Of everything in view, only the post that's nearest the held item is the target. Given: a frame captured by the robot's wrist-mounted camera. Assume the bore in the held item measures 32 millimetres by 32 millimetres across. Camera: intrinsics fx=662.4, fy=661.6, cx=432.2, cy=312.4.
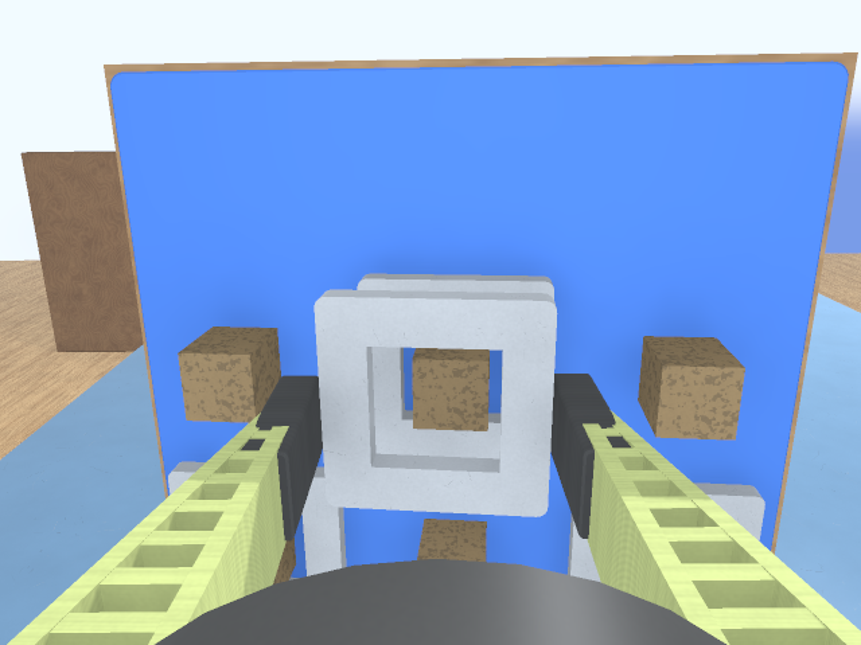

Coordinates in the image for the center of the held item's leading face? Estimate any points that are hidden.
(437, 399)
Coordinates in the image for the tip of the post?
(450, 395)
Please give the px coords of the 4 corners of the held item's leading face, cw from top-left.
(321, 289), (555, 293), (545, 502), (333, 492)
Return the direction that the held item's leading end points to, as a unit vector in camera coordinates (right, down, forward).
[0.10, -0.29, 0.95]
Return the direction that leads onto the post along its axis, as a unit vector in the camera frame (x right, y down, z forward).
[0.09, -0.29, 0.95]
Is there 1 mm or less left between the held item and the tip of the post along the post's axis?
No
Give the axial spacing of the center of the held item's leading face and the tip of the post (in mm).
12.9 mm
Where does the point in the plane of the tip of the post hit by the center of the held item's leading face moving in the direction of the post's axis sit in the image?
(441, 379)
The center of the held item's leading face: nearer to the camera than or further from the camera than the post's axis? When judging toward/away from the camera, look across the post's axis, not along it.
Nearer
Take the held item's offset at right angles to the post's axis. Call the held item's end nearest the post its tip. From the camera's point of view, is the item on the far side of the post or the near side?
The near side
